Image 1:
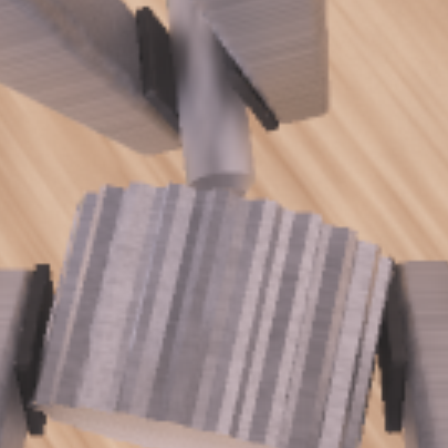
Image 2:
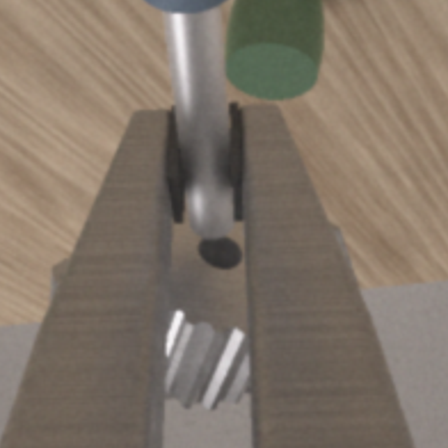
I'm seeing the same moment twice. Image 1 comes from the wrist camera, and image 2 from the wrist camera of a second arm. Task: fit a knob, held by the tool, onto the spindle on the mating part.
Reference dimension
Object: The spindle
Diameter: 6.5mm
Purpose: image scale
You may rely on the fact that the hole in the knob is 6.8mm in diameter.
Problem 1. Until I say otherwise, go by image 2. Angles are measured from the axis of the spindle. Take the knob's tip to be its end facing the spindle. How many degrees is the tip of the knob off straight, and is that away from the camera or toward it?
3.6°, away from the camera
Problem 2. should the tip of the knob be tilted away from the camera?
no
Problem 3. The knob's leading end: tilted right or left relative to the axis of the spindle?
Right
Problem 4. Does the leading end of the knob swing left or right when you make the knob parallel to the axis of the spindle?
Left
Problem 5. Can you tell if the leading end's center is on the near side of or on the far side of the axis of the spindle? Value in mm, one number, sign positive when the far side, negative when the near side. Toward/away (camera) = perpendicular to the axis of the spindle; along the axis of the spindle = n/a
-1
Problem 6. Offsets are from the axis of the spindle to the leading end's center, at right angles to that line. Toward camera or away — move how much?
1 mm away from the camera.
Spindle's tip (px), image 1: (222, 195)
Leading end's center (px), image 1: (233, 240)
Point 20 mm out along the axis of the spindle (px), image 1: (248, 408)
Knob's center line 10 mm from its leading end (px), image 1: (211, 346)
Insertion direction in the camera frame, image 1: [-0.10, -0.97, 0.22]
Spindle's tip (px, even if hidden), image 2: (212, 225)
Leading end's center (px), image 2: (220, 251)
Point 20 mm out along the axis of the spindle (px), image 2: (220, 305)
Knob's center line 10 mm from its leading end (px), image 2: (204, 294)
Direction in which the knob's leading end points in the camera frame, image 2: [0.24, -0.73, -0.64]
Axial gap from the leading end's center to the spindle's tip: 5 mm
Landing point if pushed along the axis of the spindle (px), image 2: (218, 231)
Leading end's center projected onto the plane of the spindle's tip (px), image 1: (228, 191)
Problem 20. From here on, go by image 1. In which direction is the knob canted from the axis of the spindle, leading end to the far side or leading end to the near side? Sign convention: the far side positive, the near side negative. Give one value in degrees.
-0.3
